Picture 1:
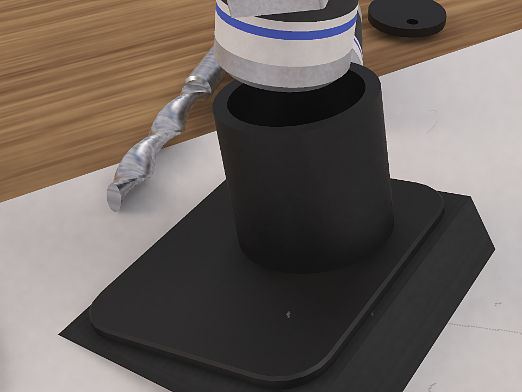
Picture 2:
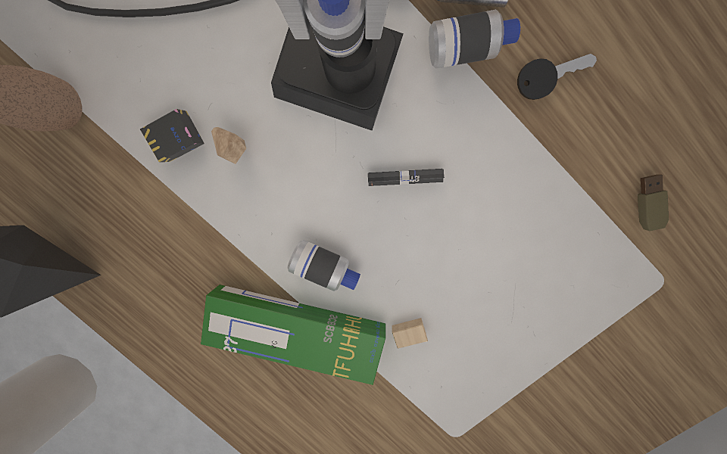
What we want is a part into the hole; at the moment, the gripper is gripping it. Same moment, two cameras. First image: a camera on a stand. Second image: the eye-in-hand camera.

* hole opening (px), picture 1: [295, 93]
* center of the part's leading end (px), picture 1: [281, 65]
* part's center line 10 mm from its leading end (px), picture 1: [285, 19]
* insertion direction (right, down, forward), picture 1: [0.15, 0.85, 0.51]
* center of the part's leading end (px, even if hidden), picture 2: [339, 31]
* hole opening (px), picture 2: [347, 41]
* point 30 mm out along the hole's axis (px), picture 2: [344, 8]
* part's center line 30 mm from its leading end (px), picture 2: [335, 9]
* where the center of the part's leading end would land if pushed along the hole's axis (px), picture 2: [340, 39]
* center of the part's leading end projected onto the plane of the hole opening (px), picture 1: [287, 102]
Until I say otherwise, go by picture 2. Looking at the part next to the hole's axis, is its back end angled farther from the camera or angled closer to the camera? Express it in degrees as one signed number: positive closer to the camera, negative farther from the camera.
13
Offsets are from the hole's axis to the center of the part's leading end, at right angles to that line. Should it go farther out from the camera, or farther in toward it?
Farther in toward the camera, 1 mm.
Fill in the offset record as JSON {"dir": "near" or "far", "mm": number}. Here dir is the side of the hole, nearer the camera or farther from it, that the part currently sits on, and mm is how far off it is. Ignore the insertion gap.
{"dir": "far", "mm": 1}
